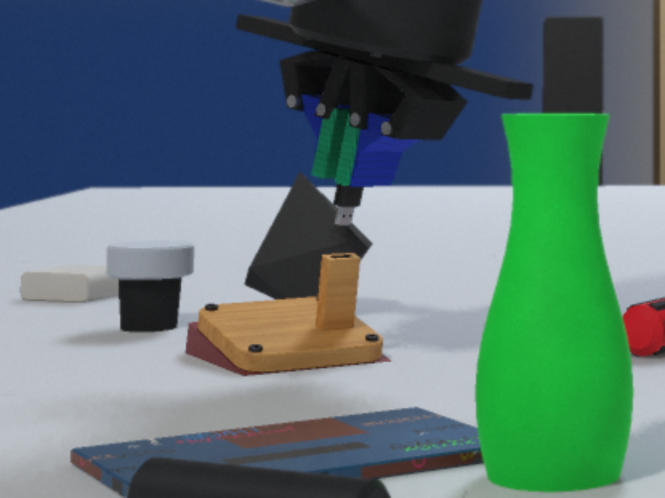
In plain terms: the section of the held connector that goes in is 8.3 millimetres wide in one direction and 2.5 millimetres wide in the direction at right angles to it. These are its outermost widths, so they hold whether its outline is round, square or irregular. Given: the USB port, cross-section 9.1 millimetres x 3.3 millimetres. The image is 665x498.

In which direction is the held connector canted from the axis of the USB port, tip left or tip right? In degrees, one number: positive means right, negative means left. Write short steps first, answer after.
Tip at (342, 224)
10 mm back along its center line: (348, 197)
If it were straight, that would be at (345, 197)
The difference has a component of 2.6 px right
At about 2.73 px/mm, that's 2.6 / 2.73 = 1.0 mm
Its back end leans asin(1.0 / 10) = 6° that way, so its tip points left
Answer: -6
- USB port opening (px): (341, 256)
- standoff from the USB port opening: 11.8 mm
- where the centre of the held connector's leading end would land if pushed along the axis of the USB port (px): (339, 255)
